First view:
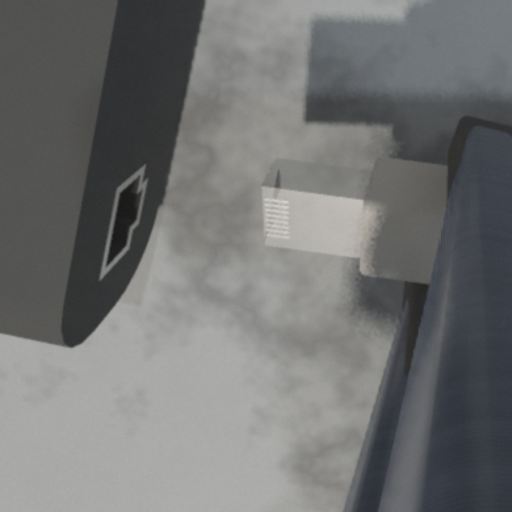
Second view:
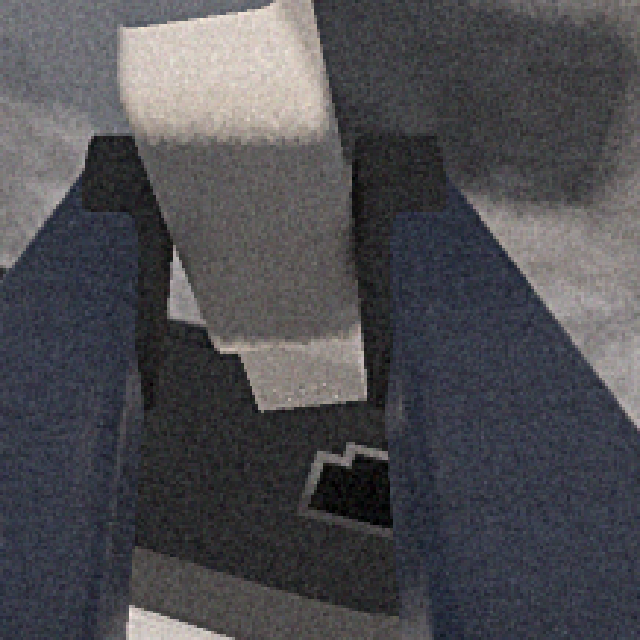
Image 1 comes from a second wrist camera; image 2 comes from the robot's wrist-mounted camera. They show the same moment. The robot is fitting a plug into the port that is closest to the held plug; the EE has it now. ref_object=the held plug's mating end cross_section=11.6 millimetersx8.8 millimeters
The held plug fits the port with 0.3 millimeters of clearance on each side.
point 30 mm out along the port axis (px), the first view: (324, 266)
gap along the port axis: 1.96 cm
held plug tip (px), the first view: (269, 201)
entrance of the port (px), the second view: (364, 496)
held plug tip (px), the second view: (312, 381)
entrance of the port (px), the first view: (123, 220)
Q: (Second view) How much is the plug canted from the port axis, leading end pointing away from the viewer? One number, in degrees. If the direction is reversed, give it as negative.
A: +3
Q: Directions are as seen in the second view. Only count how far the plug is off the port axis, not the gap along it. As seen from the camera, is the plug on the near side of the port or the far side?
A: far
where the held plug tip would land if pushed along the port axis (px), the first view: (137, 169)
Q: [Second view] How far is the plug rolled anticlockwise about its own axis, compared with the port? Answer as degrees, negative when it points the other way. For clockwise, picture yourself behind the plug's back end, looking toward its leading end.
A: +19
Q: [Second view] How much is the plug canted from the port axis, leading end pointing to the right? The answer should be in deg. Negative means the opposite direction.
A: +10
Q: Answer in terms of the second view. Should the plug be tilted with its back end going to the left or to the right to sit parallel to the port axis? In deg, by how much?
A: 10° right
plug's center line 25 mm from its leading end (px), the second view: (271, 239)
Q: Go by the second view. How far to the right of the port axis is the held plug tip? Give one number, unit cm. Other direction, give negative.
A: -0.68
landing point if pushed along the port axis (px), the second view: (309, 469)
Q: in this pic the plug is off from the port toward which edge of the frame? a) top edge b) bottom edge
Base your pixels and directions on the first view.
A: a
